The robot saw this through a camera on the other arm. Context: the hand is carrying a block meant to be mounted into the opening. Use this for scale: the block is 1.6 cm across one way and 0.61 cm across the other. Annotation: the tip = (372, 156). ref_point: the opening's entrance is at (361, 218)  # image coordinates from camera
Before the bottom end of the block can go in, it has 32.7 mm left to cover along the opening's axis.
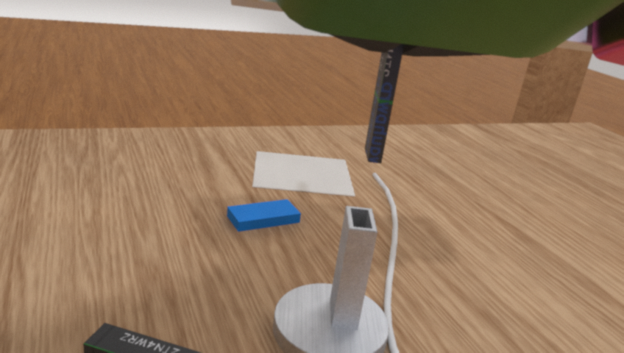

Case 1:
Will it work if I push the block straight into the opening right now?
Yes. It's lined up and straight, so slide it straight in.
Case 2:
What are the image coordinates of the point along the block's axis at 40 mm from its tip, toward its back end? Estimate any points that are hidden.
(388, 70)
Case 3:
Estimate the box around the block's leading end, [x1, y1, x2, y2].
[364, 149, 381, 163]
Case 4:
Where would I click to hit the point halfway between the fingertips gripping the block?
(391, 43)
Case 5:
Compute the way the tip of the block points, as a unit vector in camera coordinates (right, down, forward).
[-0.12, 0.91, 0.41]
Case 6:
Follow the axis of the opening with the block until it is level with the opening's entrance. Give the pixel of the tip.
(361, 218)
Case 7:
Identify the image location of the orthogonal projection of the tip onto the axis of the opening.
(372, 155)
